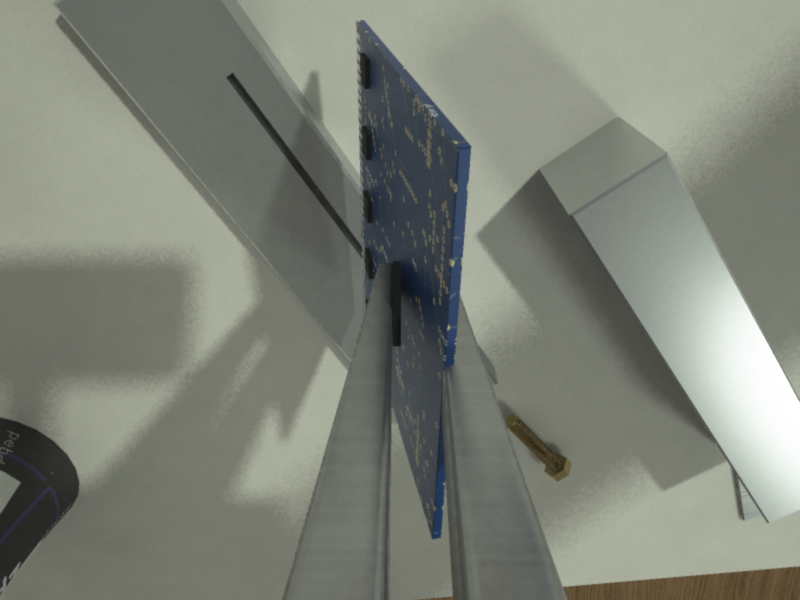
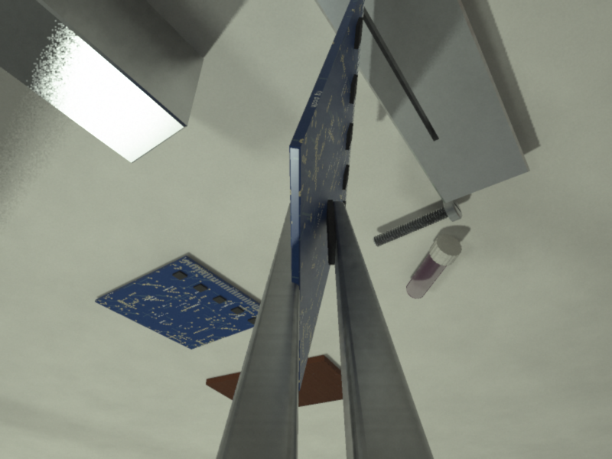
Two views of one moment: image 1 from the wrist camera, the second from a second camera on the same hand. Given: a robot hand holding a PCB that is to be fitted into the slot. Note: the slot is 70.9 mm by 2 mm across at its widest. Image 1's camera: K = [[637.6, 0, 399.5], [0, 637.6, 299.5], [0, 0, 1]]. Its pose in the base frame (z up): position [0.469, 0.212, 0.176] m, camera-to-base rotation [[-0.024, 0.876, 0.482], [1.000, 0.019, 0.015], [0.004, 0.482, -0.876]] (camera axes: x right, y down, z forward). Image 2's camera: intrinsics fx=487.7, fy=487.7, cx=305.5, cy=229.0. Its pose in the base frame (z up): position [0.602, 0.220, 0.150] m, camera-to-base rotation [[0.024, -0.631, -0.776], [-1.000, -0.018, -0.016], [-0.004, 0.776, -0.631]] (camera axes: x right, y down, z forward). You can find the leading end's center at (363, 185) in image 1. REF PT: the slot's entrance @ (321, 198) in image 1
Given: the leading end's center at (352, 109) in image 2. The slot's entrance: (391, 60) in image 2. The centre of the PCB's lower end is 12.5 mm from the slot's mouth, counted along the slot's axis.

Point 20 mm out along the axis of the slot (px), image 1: (312, 228)
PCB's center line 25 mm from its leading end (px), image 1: (385, 237)
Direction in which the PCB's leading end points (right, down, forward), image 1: [-0.22, -0.55, 0.80]
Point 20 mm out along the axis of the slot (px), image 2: (399, 102)
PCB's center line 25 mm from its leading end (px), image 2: (336, 161)
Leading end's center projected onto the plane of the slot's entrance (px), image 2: (349, 83)
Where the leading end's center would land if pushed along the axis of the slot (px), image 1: (366, 168)
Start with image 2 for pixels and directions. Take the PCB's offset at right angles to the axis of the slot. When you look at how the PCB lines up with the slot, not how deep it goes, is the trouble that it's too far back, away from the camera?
Yes
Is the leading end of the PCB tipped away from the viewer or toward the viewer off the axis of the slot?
Away
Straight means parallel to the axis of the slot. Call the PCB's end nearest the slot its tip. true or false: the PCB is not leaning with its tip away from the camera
false
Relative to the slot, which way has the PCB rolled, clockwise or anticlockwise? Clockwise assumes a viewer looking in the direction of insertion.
Clockwise
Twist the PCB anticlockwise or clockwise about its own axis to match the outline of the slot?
Anticlockwise
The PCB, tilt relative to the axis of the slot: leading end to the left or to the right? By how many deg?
11° right
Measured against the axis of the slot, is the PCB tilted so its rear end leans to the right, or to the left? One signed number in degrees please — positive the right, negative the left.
-11
